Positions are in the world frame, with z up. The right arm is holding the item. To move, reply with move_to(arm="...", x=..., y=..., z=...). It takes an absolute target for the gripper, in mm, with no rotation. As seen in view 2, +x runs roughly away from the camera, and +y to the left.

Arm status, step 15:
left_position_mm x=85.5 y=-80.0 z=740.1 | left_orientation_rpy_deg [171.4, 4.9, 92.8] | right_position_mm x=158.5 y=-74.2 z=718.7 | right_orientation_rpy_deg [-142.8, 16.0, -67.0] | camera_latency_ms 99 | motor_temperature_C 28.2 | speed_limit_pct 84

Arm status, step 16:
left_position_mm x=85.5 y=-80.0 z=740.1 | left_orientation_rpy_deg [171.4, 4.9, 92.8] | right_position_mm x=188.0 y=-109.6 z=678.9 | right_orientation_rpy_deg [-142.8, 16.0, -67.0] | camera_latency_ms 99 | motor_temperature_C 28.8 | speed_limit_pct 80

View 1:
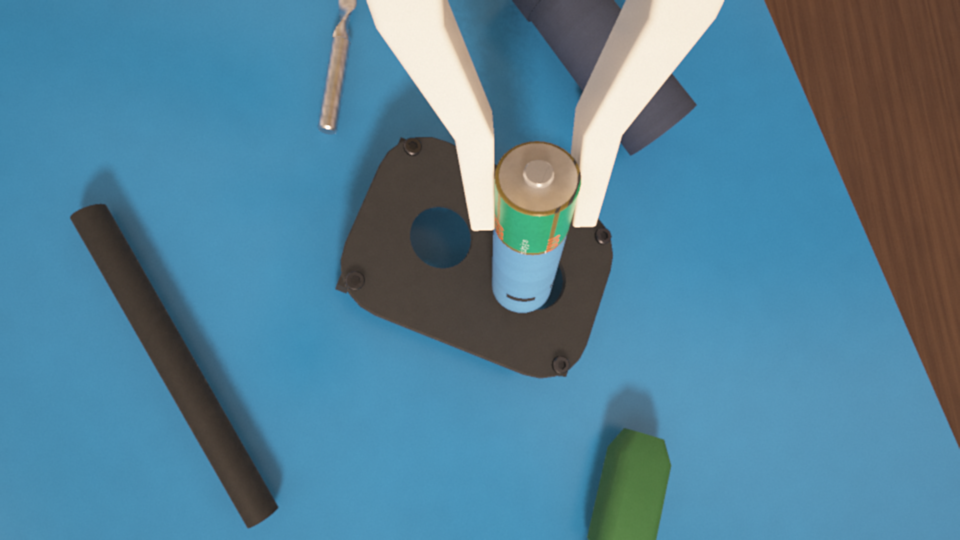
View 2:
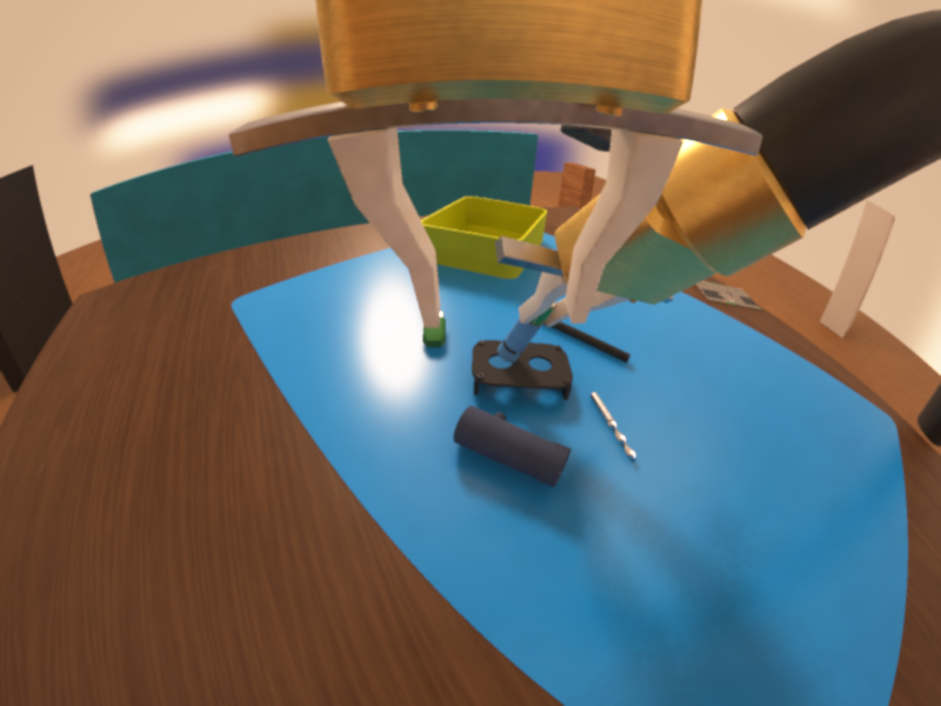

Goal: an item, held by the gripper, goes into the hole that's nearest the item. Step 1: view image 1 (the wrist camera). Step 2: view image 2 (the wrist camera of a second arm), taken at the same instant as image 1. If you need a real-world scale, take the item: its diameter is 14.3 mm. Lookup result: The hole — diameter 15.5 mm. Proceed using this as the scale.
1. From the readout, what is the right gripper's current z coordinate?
678.9
